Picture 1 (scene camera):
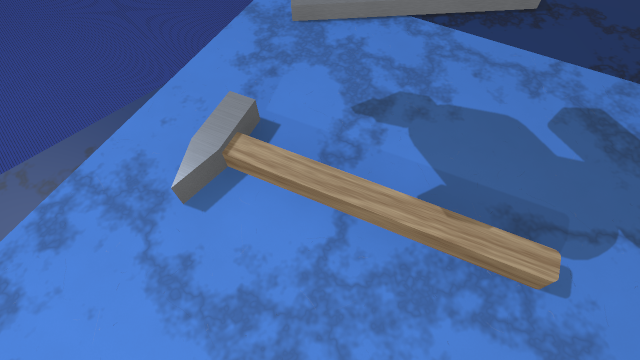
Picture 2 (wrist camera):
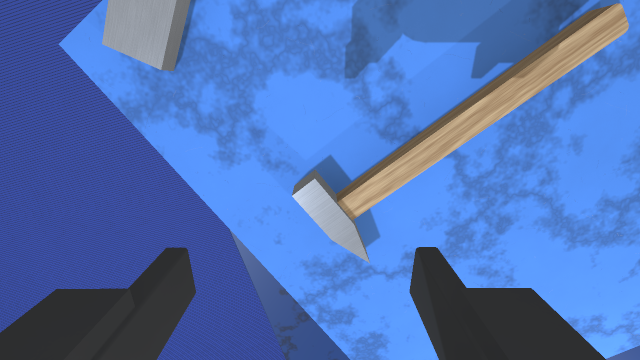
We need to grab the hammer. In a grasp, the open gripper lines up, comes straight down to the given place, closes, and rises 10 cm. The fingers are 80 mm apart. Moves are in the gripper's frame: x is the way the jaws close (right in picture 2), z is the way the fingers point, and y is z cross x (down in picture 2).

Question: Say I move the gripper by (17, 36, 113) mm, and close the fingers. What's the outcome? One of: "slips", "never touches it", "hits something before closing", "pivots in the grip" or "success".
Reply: success
